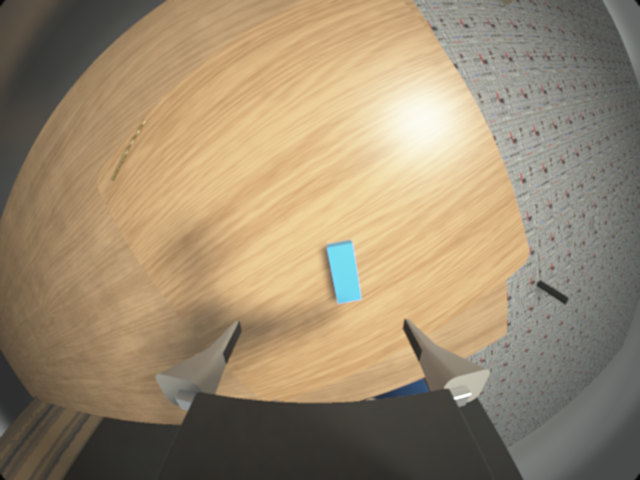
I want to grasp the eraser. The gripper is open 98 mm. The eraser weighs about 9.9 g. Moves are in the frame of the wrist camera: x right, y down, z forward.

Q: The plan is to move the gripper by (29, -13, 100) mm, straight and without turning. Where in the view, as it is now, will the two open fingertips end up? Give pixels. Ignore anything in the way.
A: (300, 280) and (398, 277)

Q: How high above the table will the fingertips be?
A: -20 mm

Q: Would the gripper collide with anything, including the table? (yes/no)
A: yes

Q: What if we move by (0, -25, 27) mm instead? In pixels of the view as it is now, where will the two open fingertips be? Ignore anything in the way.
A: (251, 279) and (392, 277)

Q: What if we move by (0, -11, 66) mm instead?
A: (263, 287) and (379, 286)

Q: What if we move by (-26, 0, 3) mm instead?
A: (205, 321) and (360, 324)

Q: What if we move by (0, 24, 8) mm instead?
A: (247, 355) and (396, 353)
